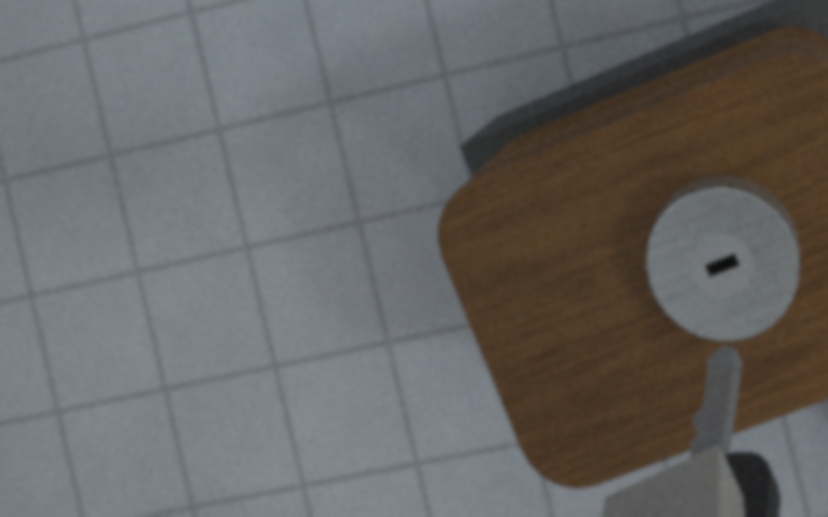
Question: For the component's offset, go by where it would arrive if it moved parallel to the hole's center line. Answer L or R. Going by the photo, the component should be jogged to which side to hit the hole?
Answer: L
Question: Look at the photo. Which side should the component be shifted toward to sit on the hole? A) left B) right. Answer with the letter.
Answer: A
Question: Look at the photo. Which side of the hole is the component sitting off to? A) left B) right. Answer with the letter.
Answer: B
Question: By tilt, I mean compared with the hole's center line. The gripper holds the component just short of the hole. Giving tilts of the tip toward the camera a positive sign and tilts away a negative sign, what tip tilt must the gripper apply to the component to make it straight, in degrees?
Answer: -3°
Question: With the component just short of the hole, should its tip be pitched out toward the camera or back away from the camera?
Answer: Back away from the camera
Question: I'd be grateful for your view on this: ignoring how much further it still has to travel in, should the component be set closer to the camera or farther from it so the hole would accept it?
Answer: closer
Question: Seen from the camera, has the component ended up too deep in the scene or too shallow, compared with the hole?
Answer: Too deep
